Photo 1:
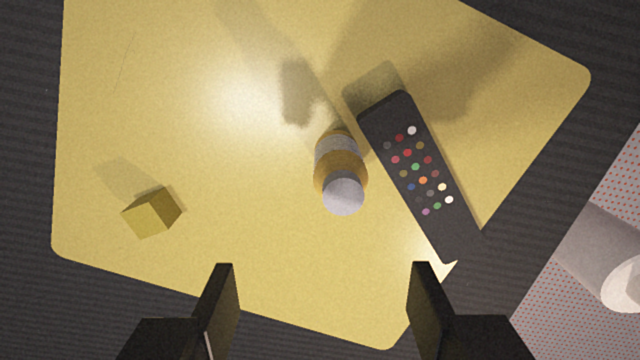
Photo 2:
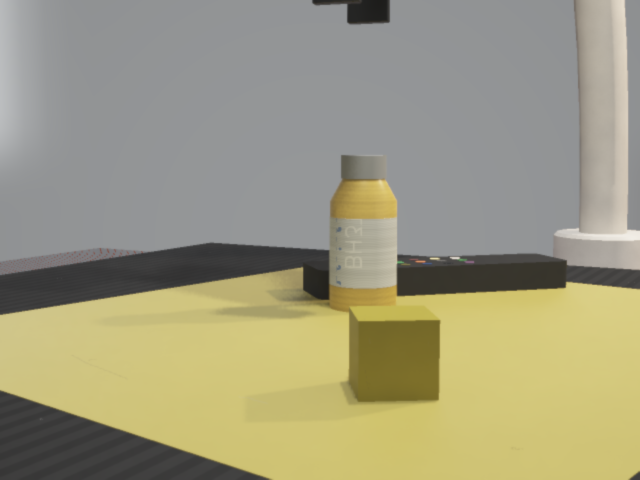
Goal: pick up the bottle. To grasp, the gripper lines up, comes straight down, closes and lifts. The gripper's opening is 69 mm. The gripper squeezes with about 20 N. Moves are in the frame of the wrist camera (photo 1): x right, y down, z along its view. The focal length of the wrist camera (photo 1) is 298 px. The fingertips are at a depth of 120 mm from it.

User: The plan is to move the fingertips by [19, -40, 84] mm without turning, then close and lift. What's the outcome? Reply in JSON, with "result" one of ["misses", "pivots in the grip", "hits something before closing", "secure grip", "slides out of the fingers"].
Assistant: {"result": "secure grip"}

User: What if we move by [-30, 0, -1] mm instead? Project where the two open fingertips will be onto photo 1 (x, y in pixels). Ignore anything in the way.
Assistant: [160, 288] and [332, 286]
